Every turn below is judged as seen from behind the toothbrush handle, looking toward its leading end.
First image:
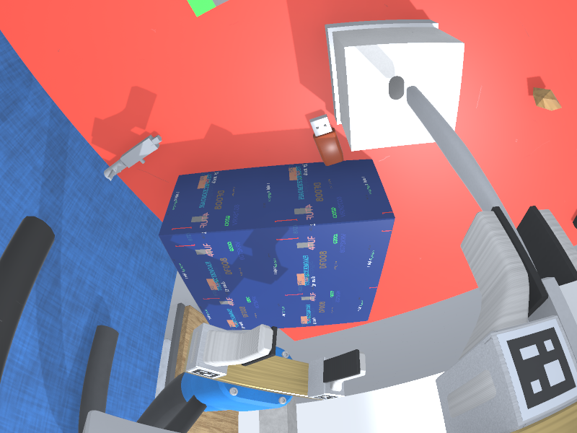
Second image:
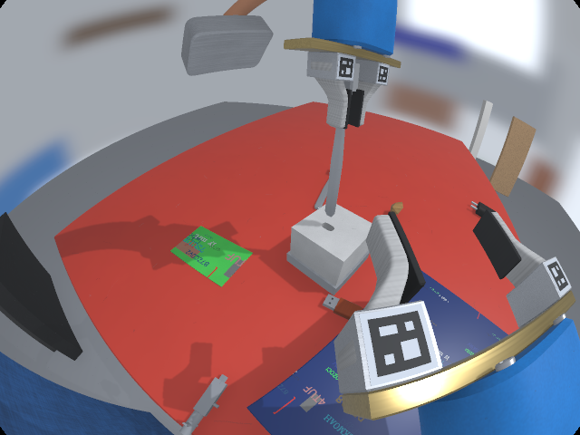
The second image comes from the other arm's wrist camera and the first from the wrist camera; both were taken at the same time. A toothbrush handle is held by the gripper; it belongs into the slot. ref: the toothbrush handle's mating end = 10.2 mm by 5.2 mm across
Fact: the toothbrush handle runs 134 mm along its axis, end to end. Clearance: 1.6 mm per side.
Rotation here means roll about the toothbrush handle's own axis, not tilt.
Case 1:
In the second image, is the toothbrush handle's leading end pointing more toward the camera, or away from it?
Away
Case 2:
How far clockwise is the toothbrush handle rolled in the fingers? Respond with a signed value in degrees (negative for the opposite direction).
-8
